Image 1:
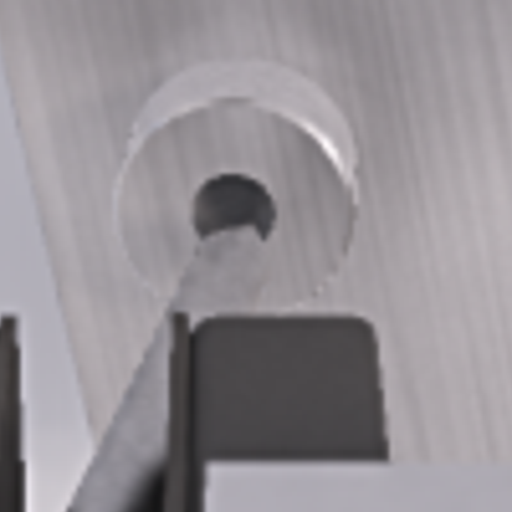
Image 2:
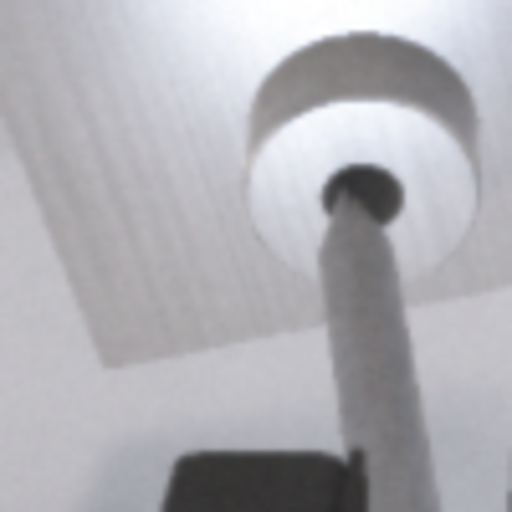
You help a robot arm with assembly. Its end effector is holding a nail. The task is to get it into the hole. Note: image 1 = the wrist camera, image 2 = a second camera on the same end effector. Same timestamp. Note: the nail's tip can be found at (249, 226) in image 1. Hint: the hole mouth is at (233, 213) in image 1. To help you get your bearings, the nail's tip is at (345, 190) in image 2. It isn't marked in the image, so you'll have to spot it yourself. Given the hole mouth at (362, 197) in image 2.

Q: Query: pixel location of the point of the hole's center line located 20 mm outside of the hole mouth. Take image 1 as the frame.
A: (210, 342)
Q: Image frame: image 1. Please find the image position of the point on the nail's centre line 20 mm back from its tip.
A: (194, 348)
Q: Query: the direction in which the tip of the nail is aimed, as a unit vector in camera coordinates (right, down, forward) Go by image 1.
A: [0.17, -0.24, 0.95]
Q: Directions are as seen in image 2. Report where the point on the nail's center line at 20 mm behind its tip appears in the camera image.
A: (376, 381)
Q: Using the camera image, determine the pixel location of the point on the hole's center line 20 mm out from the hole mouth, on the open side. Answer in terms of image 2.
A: (360, 385)
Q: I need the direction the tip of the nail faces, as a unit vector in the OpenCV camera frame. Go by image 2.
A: [-0.17, -0.54, 0.82]
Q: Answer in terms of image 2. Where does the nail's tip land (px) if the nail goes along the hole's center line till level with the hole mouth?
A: (345, 188)
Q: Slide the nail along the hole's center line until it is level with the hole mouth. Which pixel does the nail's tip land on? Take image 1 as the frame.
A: (249, 224)
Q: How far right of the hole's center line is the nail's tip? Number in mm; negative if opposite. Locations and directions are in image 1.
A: 1.2
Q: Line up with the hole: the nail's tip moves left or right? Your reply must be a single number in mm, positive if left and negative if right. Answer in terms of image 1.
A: 1.2
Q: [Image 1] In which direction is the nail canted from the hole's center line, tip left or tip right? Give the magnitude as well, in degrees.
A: 6 degrees right
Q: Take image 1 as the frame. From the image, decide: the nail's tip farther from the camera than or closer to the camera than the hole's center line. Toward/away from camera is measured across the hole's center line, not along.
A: Farther
